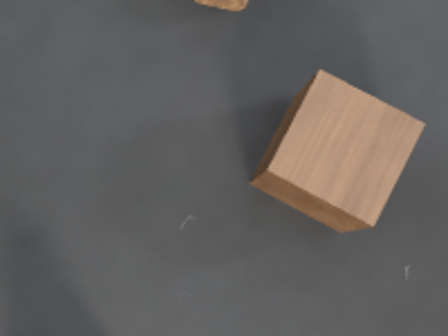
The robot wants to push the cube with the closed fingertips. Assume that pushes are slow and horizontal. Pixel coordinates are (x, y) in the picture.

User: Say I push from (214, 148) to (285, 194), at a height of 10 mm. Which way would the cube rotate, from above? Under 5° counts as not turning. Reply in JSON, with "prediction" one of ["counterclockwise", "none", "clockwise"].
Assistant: {"prediction": "counterclockwise"}
